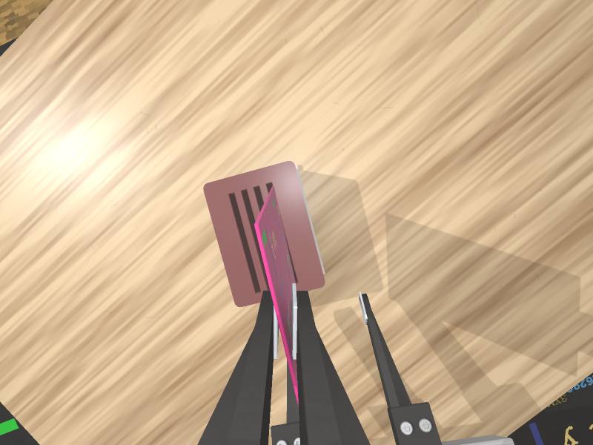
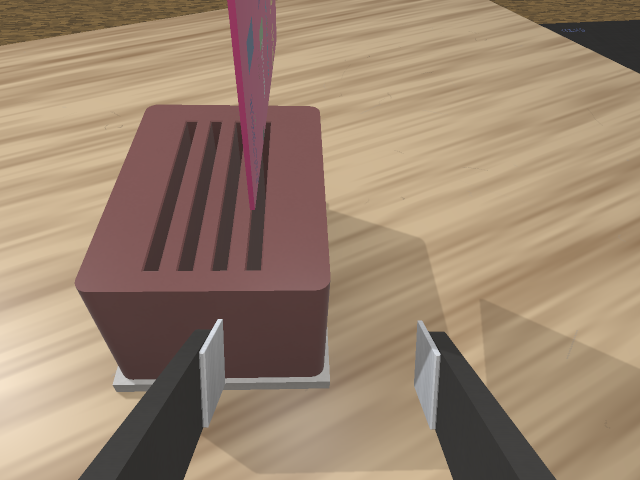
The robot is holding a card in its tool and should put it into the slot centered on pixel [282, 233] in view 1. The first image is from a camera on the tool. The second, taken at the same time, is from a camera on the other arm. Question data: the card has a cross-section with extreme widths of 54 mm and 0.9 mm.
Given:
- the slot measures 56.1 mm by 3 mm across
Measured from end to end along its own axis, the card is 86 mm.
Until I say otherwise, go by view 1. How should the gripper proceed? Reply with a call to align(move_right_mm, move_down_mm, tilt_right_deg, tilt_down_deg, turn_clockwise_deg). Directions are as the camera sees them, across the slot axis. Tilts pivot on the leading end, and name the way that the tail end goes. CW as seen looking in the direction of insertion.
align(-2.9, -1.8, -3, -8, -3)
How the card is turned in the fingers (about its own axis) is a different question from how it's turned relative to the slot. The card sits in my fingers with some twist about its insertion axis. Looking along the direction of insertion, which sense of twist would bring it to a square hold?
Clockwise
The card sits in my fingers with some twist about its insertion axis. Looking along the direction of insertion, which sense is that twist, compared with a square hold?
Counterclockwise
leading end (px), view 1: [285, 241]
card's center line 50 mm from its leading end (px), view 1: [285, 280]
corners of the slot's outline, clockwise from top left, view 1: [266, 184], [271, 182], [298, 282], [292, 284]
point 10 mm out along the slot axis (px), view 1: [281, 235]
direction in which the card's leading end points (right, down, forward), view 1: [0.00, -0.21, 0.98]
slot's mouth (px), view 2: [260, 183]
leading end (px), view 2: [265, 112]
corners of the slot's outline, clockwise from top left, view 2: [260, 121], [270, 121], [260, 269], [246, 269]
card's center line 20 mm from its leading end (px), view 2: [260, 22]
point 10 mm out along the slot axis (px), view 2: [258, 149]
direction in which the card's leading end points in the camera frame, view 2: [-0.05, 0.58, 0.81]
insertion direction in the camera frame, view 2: [-0.03, 0.69, 0.72]
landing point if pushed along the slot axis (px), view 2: [269, 189]
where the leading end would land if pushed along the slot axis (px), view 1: [287, 237]
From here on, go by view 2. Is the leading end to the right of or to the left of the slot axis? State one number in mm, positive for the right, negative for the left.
2
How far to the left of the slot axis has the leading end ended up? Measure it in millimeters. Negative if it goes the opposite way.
-2
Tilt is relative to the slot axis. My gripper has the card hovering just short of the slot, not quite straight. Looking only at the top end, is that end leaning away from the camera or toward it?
Toward the camera.
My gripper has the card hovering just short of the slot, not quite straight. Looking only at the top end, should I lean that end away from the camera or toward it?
Away from the camera.
